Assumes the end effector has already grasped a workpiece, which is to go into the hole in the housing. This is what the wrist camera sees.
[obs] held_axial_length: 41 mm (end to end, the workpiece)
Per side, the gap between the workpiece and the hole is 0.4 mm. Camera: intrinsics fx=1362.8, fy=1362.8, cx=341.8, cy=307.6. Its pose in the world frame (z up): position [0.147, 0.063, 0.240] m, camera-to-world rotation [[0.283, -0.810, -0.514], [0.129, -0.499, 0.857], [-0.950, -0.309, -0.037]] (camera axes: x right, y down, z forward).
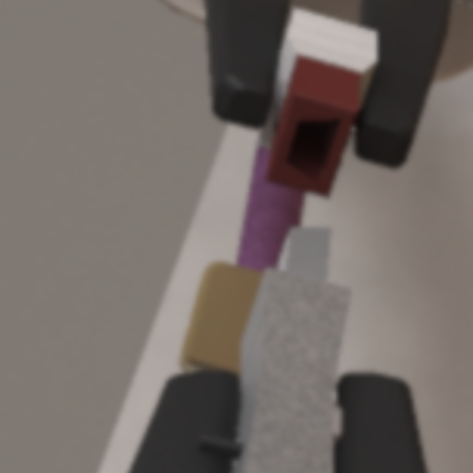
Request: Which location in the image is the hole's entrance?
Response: [310, 146]

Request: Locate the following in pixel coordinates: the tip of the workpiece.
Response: [302, 249]

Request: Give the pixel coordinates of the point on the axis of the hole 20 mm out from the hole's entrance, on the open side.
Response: [301, 227]

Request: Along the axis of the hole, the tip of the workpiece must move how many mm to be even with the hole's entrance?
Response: 25.0 mm

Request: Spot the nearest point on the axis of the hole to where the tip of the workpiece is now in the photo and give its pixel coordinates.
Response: [299, 250]

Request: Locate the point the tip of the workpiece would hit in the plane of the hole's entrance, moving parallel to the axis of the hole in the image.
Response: [314, 146]

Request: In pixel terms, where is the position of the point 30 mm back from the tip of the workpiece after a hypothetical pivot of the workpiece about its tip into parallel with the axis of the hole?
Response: [283, 424]

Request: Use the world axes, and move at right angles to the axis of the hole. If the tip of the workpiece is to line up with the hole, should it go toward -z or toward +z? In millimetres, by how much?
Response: +z, 0.3 mm

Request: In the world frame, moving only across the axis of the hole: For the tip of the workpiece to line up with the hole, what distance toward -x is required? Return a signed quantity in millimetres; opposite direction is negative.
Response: +0.2

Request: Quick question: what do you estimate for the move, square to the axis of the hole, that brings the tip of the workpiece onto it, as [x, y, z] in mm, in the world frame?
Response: [-0.2, 0.0, 0.3]

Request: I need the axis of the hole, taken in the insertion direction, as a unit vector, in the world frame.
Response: [0.00, 0.99, 0.10]

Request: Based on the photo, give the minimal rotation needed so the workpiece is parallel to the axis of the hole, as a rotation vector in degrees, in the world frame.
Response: [-2, -1, 8]

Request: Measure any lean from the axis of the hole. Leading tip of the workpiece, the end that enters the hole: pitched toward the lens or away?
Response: Toward the lens

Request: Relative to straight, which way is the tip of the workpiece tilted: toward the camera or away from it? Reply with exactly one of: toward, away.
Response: toward
